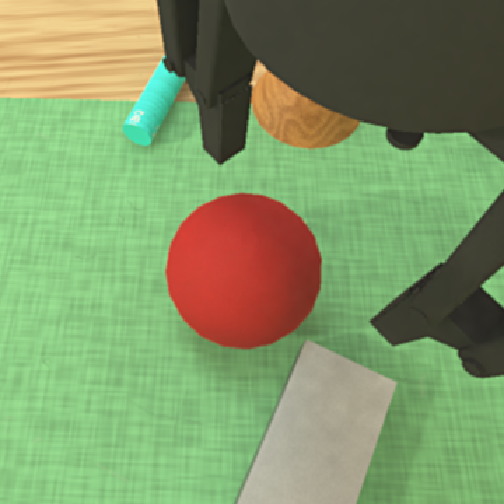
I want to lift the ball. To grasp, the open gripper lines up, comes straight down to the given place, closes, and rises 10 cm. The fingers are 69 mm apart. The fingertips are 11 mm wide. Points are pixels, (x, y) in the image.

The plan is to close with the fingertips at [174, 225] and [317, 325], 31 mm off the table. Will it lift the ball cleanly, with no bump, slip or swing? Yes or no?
Yes
